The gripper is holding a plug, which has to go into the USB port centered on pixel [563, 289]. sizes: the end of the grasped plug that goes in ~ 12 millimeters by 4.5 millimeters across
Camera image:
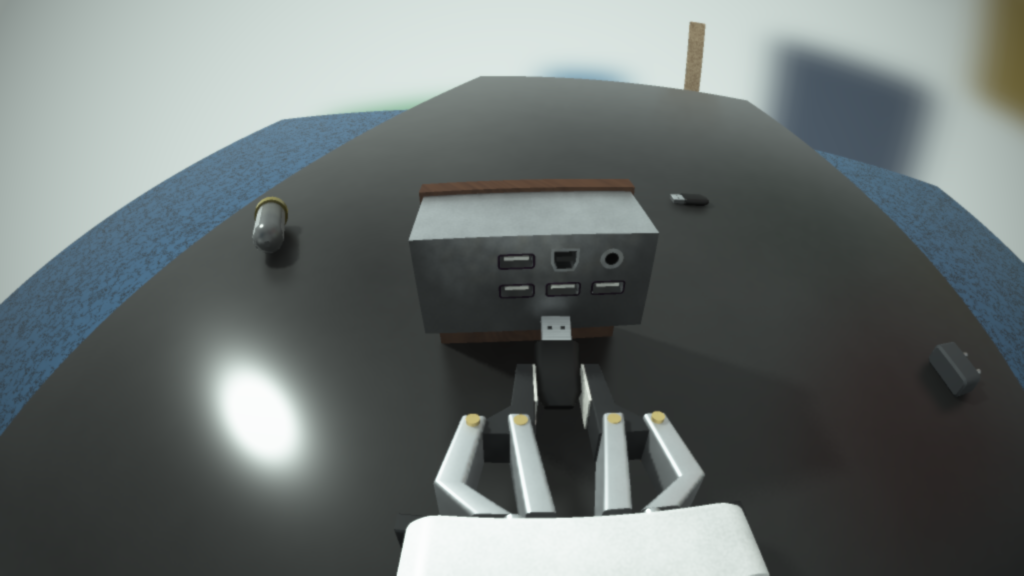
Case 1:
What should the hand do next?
Swing the plug's rear end 7° to the right and 18° toward the viewer, pivoting on its tip. Move the plug 5.7 mm to the right and 12.7 mm toward the viewer. Then slide it straight in.
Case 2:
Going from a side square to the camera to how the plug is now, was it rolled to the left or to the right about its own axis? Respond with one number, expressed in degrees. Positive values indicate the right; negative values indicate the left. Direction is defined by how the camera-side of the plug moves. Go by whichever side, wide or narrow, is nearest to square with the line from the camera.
7
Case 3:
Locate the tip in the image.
[555, 318]
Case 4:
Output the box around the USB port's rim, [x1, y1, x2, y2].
[547, 283, 579, 295]
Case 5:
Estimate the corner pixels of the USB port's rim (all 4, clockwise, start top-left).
[547, 284], [579, 283], [578, 294], [547, 295]
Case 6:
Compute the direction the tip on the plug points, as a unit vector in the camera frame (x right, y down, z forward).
[0.01, -0.82, 0.58]
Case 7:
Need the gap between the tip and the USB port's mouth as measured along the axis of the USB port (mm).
2.0
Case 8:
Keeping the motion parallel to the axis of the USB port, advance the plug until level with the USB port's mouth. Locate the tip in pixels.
[554, 315]
